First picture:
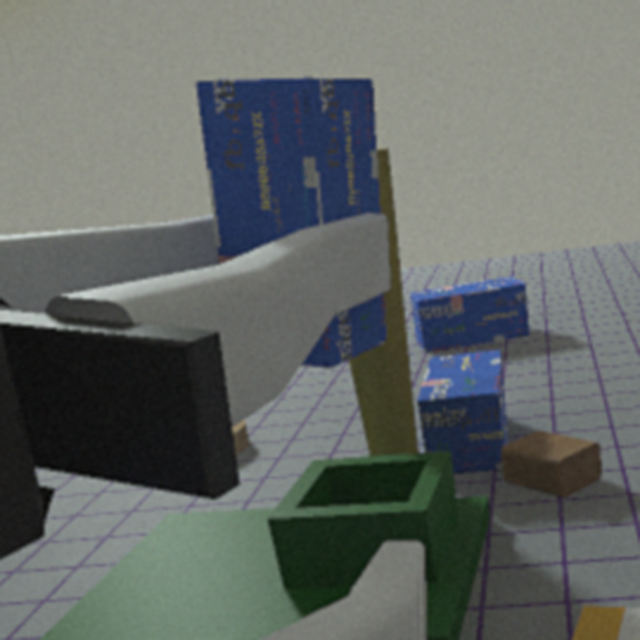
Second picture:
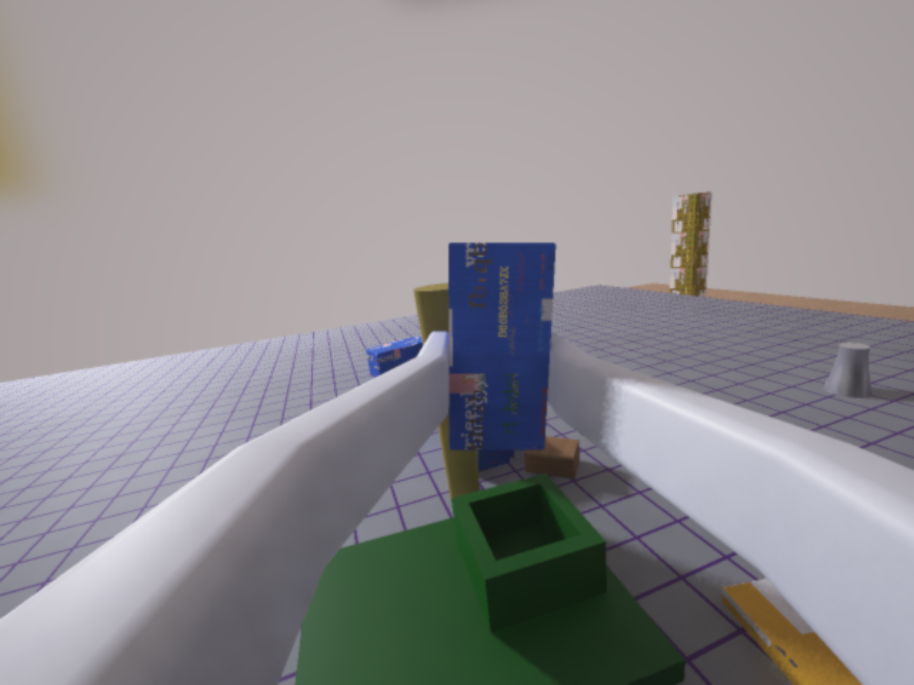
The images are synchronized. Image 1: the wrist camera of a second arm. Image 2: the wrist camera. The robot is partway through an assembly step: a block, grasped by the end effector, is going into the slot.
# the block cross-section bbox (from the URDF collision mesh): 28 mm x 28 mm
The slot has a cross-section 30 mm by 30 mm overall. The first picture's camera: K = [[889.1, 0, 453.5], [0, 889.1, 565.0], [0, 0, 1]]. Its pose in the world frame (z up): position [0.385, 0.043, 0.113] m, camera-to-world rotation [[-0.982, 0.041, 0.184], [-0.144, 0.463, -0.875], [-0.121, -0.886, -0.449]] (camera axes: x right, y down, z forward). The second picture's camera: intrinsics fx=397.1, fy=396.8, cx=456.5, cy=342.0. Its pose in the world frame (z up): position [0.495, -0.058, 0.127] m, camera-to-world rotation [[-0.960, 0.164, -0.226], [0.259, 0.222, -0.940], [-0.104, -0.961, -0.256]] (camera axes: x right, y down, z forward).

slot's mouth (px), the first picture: (364, 482)
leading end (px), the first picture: (311, 350)
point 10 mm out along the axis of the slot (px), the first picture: (357, 447)
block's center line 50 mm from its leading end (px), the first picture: (291, 127)
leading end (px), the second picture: (492, 429)
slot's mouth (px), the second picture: (520, 517)
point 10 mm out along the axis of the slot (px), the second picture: (518, 493)
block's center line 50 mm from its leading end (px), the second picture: (496, 275)
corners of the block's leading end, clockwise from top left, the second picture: (452, 413), (526, 413), (542, 450), (451, 450)
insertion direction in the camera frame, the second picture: [0.10, 0.96, 0.26]
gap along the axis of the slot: 36.4 mm
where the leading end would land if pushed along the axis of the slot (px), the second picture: (501, 523)
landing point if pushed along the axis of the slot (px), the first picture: (337, 484)

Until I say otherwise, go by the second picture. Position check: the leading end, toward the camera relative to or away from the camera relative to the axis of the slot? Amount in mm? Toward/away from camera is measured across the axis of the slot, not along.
toward, 2.6 mm

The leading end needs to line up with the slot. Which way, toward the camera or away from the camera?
away

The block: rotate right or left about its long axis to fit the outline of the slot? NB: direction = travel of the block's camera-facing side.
right

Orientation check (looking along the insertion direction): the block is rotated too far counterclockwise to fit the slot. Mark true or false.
False

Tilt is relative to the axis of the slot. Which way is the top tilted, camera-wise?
Away from the camera.

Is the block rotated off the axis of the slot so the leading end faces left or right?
left

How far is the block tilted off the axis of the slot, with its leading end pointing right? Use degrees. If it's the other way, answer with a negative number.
-6

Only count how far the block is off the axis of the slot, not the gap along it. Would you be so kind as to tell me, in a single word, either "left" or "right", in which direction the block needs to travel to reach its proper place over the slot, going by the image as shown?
right

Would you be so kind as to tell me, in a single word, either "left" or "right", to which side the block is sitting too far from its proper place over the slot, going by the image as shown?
left
